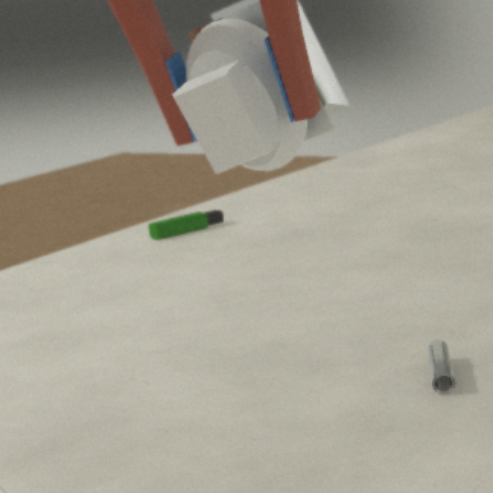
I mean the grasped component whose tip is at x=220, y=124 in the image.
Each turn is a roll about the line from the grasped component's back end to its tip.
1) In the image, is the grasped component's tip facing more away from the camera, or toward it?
toward
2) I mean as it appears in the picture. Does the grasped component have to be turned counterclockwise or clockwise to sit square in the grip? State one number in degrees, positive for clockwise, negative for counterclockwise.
+10
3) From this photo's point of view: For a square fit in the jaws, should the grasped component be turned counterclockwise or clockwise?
clockwise
